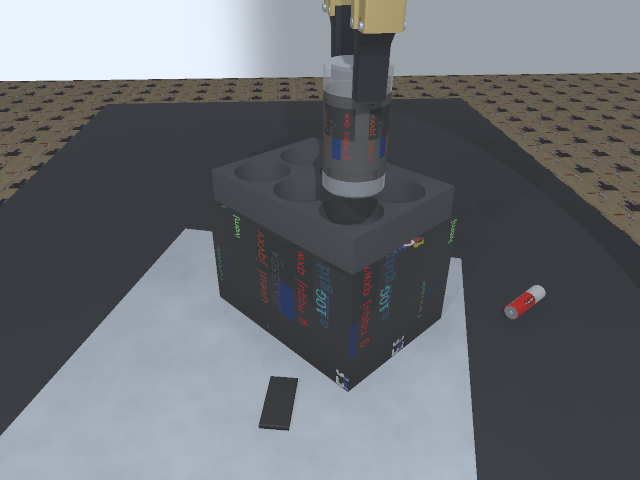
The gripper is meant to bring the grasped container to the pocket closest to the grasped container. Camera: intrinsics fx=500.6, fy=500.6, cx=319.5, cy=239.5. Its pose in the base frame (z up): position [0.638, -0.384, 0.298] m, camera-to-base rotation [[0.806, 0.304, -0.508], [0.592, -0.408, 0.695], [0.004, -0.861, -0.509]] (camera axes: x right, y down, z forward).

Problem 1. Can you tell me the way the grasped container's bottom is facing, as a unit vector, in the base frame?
[-0.01, 0.01, -1.00]
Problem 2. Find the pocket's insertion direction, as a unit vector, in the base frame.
[0.00, 0.00, -1.00]
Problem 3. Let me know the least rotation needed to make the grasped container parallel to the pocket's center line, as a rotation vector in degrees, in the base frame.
[0, 0, 0]
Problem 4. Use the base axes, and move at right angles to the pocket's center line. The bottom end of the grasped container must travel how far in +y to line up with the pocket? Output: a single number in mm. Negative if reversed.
0
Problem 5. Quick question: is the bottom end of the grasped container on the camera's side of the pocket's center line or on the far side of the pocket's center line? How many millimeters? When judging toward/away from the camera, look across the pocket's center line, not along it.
0 mm
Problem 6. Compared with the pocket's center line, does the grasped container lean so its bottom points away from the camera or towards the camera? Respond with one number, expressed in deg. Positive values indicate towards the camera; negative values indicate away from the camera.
-1
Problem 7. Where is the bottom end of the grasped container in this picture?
[353, 185]
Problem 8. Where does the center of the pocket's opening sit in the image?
[351, 210]
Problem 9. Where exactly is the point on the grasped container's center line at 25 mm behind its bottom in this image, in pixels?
[354, 152]
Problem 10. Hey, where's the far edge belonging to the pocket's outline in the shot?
[351, 195]
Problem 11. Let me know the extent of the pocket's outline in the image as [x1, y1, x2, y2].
[318, 195, 384, 225]
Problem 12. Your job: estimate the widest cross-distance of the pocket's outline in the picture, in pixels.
66
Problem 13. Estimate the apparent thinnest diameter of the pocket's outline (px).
30
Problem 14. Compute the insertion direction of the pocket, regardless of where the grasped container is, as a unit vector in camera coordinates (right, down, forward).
[0.00, 0.86, 0.51]
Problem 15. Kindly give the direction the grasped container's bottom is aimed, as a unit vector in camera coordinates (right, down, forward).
[-0.01, 0.86, 0.52]
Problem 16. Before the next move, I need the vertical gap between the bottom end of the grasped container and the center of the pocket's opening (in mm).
19
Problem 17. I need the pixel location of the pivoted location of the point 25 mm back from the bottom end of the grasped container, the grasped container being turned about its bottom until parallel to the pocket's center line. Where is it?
[354, 151]
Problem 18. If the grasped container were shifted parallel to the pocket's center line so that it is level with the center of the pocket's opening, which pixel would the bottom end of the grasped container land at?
[352, 210]
